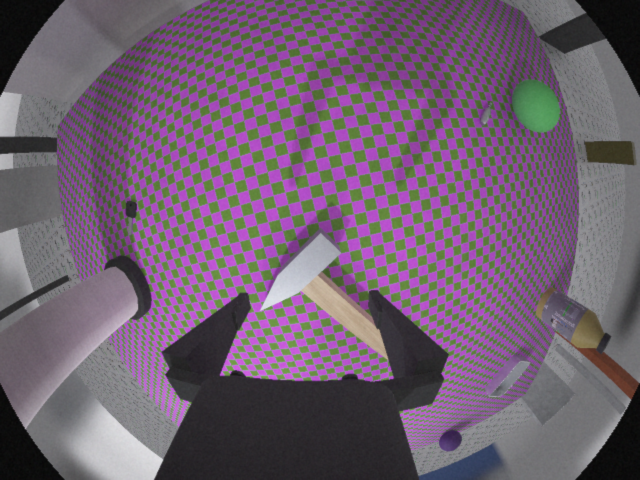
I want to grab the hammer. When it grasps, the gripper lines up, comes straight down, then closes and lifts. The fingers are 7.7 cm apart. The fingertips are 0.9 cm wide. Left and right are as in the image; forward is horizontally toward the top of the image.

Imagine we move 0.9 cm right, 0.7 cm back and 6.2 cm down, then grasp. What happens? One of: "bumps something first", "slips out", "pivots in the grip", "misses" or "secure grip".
bumps something first
